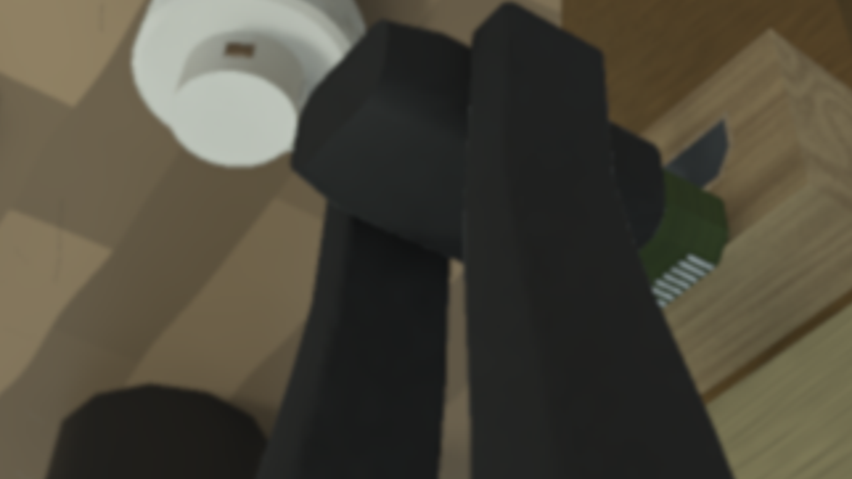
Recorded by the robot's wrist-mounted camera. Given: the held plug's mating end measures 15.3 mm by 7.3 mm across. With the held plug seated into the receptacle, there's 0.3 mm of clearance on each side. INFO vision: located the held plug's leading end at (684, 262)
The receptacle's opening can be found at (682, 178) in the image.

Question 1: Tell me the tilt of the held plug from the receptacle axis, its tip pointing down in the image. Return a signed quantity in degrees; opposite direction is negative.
-5.2
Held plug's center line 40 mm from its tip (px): (387, 118)

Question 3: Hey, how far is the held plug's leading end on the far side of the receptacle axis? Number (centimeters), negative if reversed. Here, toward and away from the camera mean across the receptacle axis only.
-1.0

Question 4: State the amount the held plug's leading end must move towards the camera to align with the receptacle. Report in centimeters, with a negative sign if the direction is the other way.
-1.0
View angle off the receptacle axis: 56.3°
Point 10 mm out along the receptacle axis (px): (622, 138)

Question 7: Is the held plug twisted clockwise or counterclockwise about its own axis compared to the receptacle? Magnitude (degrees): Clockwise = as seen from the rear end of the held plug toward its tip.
Clockwise, 3.2°

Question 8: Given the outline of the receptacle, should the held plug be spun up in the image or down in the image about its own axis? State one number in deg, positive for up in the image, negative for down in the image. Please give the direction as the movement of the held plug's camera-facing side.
3.2

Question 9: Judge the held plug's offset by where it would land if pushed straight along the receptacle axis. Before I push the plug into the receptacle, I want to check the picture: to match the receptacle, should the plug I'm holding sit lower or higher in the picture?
higher
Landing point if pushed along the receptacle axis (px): (688, 265)
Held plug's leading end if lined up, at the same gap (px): (678, 175)

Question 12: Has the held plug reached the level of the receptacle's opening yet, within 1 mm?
Yes
